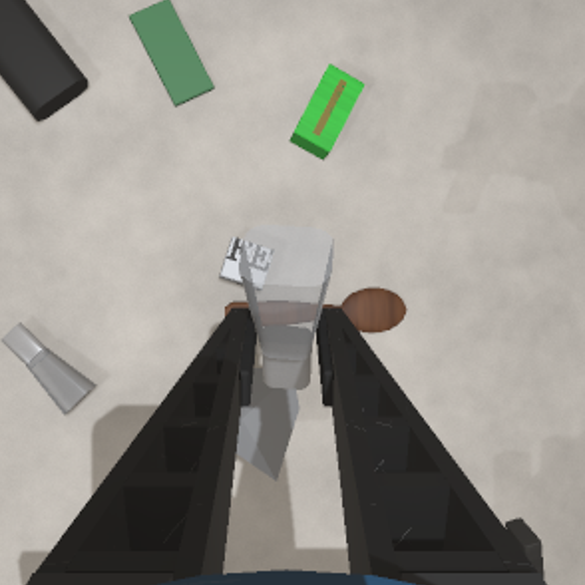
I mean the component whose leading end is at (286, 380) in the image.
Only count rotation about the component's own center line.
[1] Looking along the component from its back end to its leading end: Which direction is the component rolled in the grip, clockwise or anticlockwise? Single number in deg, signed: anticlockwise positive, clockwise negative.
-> -5
